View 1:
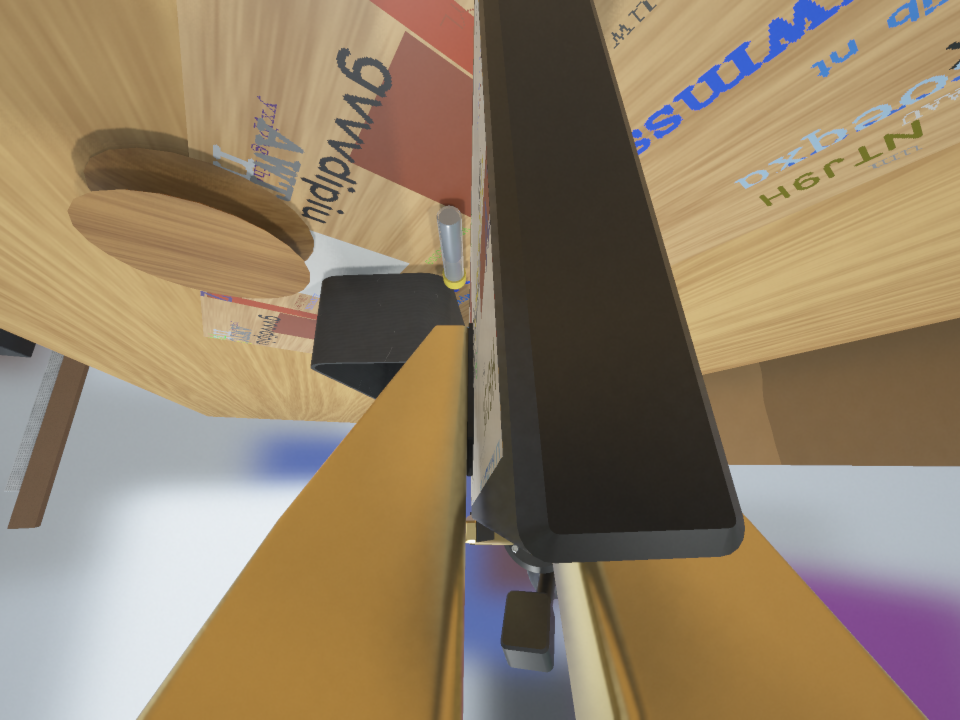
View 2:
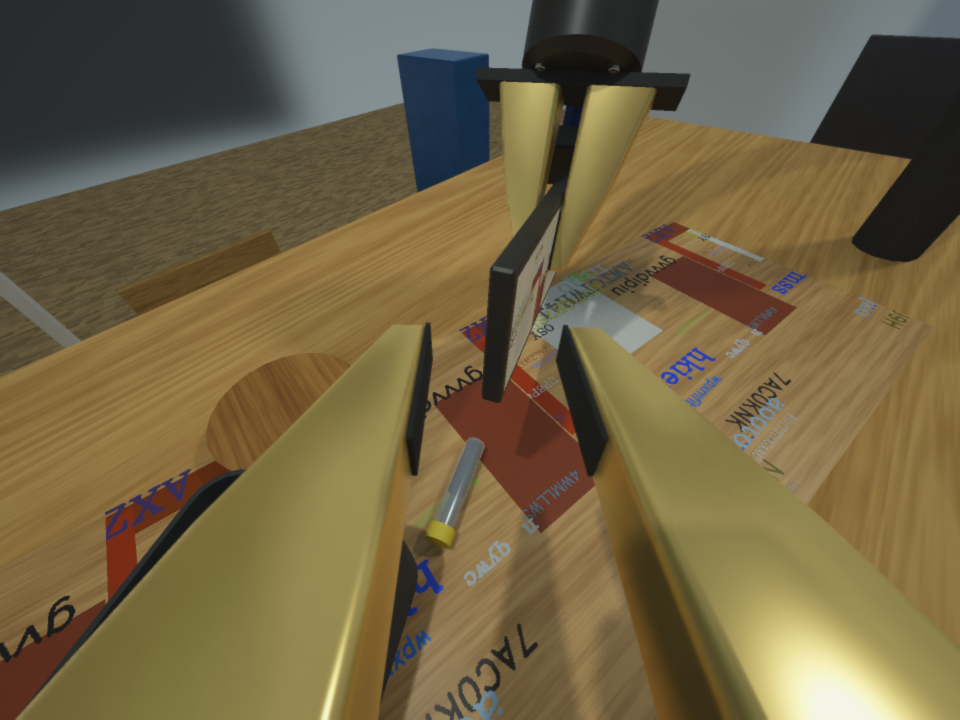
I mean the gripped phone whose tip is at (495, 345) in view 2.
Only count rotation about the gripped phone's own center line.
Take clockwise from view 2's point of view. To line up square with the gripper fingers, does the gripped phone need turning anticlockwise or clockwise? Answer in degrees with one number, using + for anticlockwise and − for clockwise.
+2

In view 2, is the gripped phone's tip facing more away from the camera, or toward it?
Toward

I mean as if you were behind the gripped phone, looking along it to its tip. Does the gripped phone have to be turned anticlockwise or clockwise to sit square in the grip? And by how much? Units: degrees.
Clockwise, 2 degrees
